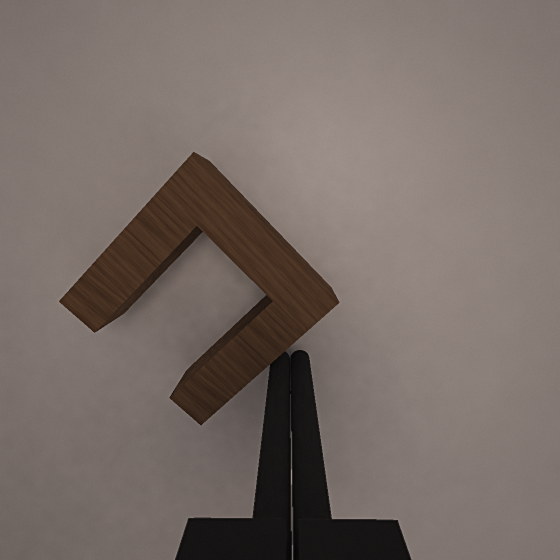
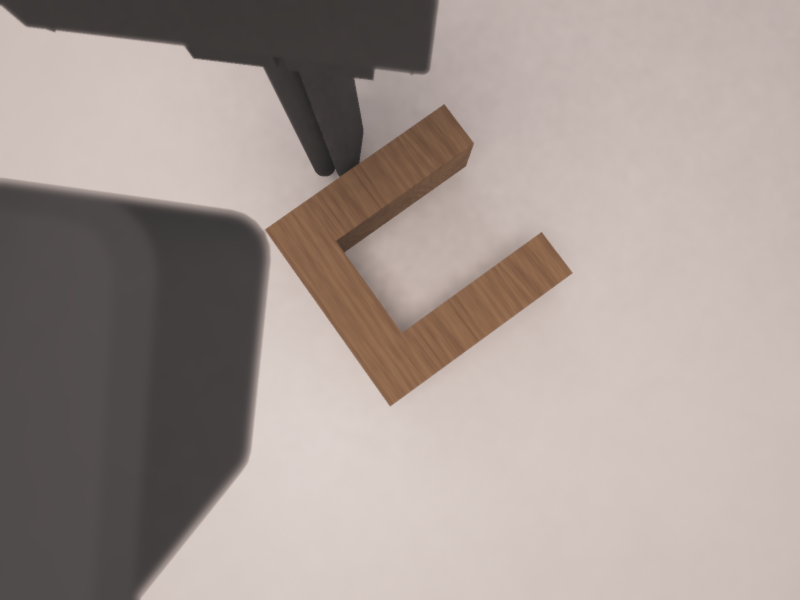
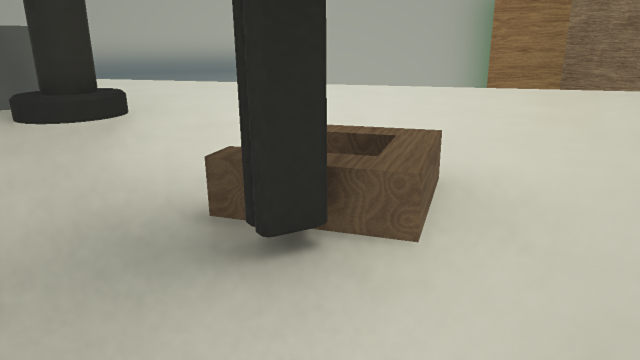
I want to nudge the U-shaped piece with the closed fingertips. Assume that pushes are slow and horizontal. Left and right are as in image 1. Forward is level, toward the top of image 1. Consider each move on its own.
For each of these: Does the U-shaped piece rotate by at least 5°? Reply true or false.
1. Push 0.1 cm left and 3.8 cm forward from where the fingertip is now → true
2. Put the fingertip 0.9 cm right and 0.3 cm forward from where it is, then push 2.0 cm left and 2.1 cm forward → false
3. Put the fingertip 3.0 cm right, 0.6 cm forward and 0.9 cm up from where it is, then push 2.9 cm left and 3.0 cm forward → true
